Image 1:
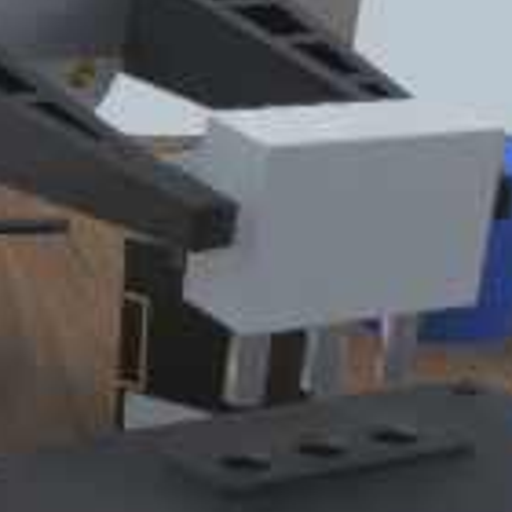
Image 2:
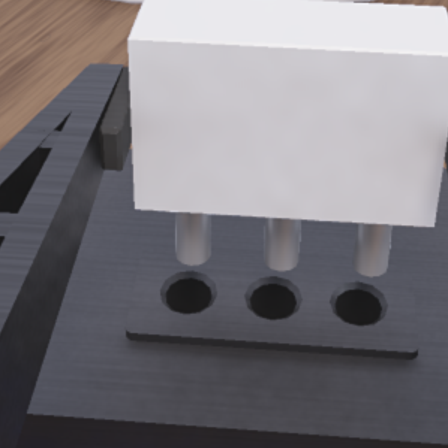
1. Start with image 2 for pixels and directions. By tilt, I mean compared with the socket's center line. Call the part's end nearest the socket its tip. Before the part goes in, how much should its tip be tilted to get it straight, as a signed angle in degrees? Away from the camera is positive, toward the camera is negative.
+7°
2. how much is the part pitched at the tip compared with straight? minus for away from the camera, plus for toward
+7°
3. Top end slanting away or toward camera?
away
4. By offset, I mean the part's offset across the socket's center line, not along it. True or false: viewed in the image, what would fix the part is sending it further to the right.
False
